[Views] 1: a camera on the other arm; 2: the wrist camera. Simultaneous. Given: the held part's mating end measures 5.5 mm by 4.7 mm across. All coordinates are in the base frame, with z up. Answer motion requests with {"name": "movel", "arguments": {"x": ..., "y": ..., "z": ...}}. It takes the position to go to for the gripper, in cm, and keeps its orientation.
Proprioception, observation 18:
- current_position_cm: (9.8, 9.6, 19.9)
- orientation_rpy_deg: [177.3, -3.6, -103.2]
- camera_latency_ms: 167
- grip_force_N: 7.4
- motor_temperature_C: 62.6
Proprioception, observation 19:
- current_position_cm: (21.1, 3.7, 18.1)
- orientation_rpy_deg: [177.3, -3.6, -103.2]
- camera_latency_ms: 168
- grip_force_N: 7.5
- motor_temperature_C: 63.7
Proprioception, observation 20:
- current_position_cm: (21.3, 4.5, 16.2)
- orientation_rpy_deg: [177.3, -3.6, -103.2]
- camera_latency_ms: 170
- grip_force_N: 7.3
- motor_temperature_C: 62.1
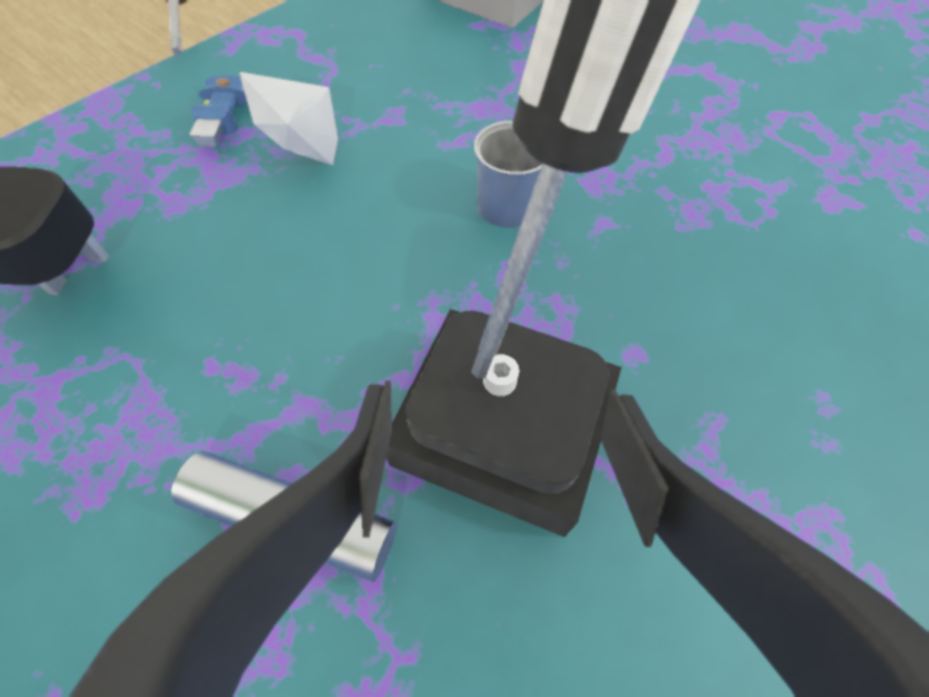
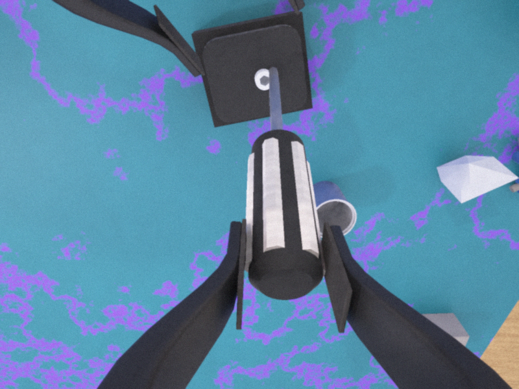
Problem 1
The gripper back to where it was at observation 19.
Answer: {"name": "movel", "arguments": {"x": 21.1, "y": 3.7, "z": 18.1}}

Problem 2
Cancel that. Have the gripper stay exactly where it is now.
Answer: {"name": "movel", "arguments": {"x": 21.3, "y": 4.5, "z": 16.2}}
